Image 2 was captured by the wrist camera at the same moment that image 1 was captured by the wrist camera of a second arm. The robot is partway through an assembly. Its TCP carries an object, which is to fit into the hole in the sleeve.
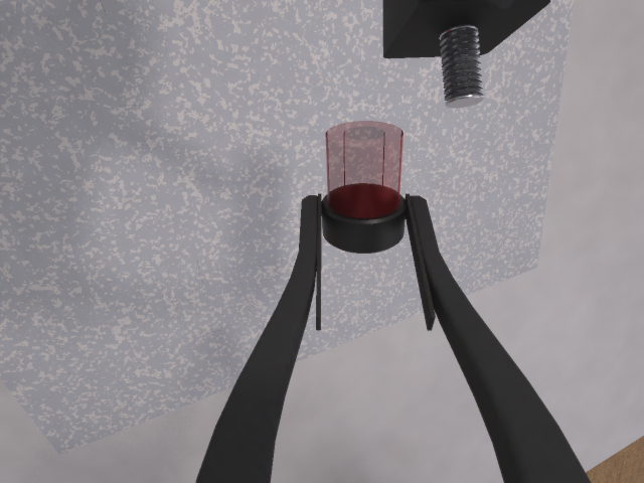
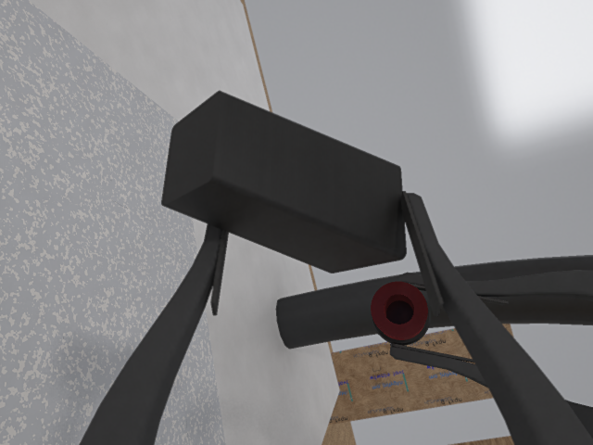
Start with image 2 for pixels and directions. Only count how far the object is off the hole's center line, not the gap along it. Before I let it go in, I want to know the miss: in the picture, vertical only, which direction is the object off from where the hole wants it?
Up
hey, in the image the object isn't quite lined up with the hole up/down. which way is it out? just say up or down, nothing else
up
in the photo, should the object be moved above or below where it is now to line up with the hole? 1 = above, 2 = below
2
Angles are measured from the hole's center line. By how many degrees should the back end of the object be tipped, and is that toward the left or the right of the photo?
32°, toward the right.
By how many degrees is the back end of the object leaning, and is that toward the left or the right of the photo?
32°, toward the left.
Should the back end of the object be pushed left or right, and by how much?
Right, 32°
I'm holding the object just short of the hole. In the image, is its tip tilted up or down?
Down
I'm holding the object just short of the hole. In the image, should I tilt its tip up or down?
Up
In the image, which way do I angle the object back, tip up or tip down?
Tip up
